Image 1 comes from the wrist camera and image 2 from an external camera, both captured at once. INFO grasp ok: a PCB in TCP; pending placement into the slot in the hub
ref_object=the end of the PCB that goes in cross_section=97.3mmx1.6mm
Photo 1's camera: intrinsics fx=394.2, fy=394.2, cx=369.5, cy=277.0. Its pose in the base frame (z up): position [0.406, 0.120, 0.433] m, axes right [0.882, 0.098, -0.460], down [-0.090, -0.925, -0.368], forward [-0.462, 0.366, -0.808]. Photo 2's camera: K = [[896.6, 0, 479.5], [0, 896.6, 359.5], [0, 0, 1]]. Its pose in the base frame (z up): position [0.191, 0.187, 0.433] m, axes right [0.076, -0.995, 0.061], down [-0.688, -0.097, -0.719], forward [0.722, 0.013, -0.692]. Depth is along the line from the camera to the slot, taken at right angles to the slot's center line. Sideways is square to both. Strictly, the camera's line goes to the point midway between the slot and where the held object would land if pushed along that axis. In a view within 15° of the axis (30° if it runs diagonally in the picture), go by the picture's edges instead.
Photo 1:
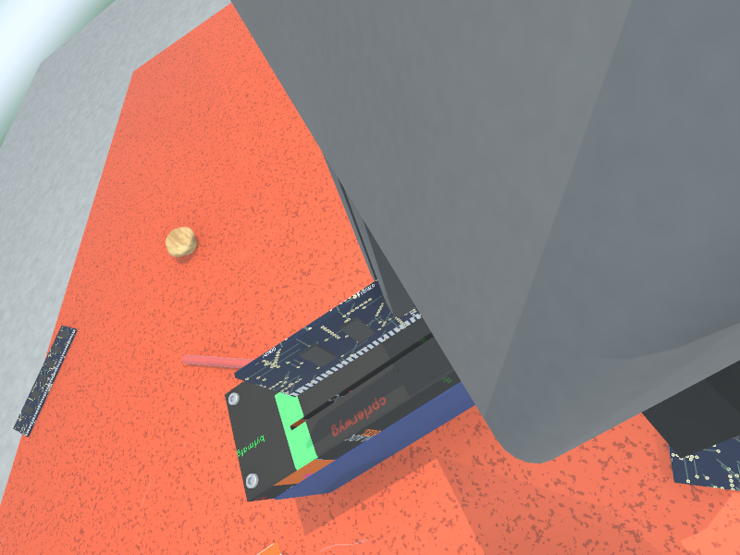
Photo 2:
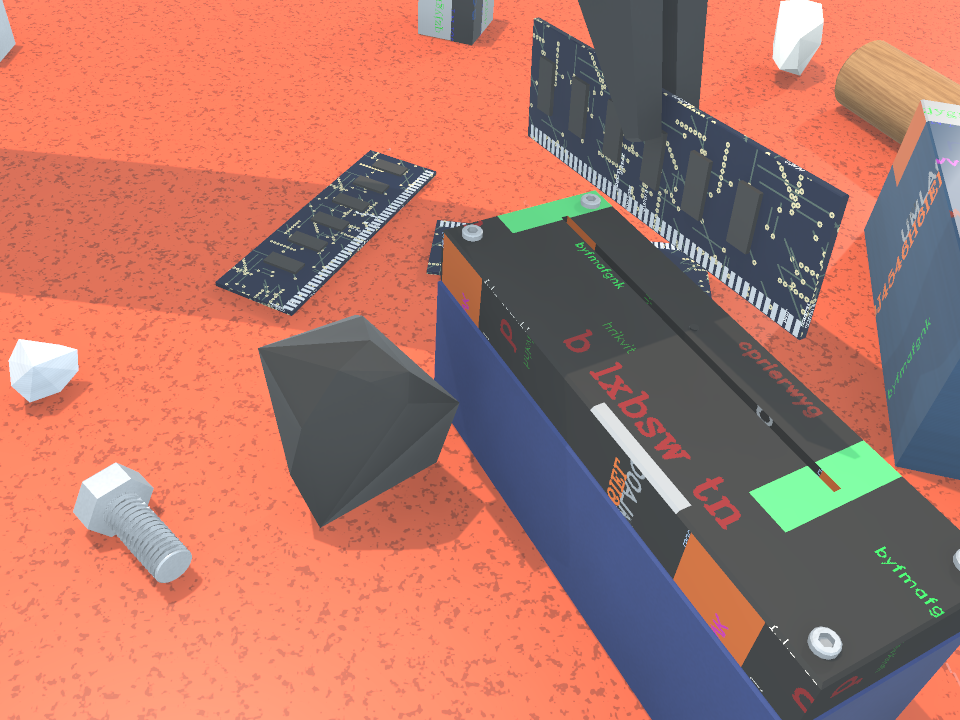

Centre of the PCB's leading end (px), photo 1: [417, 317]
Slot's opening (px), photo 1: [391, 361]
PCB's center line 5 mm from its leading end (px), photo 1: [412, 312]
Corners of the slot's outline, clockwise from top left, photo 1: [294, 423], [499, 286], [502, 291], [295, 427]
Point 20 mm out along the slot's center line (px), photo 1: [365, 349]
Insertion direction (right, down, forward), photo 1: [0.46, 0.37, 0.81]
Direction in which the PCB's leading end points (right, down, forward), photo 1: [0.39, 0.42, 0.82]
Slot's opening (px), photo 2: [680, 332]
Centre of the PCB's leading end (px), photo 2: [644, 221]
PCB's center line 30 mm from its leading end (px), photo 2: [663, 91]
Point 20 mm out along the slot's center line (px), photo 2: [701, 261]
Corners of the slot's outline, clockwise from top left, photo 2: [565, 221], [572, 220], [833, 480], [825, 484]
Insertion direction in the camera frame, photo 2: [-0.06, 0.72, 0.69]
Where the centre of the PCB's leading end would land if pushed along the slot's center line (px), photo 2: [630, 282]
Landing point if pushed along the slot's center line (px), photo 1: [435, 332]
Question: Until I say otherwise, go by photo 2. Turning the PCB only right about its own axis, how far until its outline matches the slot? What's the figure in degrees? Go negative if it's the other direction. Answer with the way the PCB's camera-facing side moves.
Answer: 0
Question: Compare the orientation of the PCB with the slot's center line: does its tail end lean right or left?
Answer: Left
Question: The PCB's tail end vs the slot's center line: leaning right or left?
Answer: Left
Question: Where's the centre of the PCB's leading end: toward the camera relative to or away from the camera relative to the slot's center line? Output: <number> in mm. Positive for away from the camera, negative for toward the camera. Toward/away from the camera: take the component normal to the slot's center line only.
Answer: 13.5
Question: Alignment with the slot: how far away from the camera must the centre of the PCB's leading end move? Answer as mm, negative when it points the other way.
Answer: -13.5
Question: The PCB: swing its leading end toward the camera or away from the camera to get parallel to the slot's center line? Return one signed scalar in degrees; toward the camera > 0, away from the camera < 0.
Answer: -4
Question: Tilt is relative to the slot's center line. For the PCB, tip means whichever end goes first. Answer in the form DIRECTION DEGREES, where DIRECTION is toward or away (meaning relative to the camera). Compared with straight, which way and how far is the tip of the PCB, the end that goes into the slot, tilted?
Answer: toward 4
